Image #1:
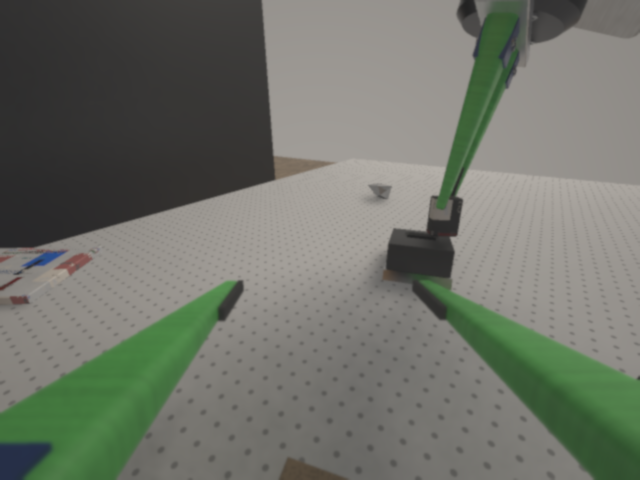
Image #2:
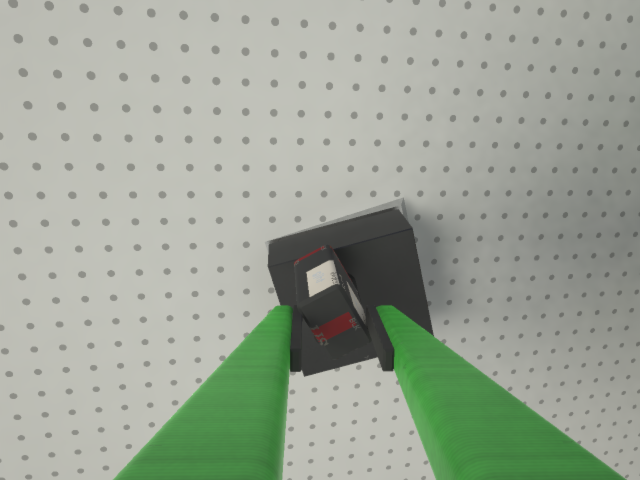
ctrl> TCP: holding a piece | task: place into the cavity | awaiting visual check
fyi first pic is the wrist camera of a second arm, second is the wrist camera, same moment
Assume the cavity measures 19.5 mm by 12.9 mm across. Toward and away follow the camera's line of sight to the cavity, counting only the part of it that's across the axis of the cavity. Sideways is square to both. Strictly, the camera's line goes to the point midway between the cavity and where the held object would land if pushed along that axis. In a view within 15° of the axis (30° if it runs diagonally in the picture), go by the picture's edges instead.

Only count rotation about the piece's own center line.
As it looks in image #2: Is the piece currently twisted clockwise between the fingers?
no
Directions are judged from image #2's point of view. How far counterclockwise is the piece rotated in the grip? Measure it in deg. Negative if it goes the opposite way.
29
